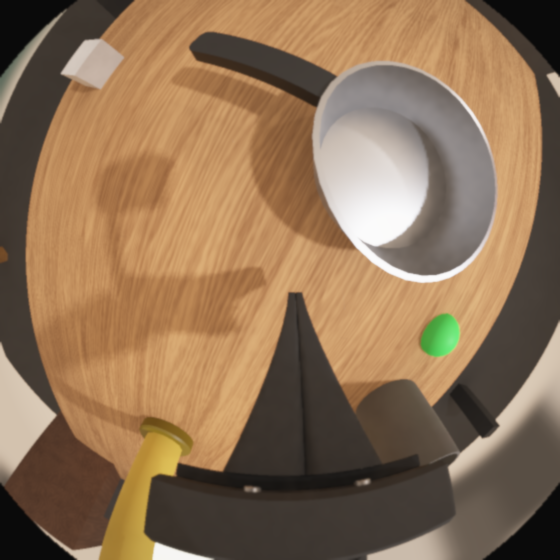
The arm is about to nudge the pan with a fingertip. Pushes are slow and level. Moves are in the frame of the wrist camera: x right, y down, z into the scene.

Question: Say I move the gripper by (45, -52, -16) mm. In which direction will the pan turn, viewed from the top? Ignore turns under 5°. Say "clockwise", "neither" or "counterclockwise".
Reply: neither
